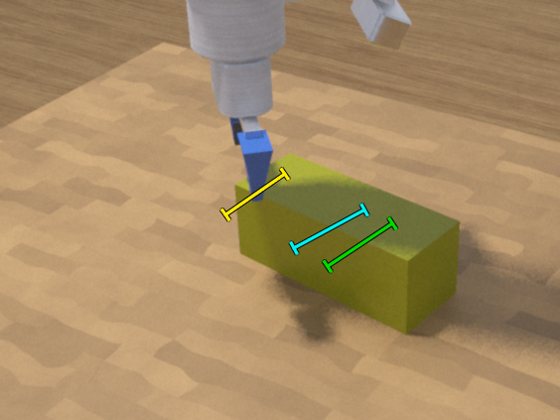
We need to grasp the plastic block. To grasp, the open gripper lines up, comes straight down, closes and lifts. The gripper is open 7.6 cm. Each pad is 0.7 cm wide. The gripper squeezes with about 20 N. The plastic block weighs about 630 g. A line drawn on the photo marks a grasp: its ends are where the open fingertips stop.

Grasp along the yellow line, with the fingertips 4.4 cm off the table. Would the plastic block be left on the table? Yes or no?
Yes
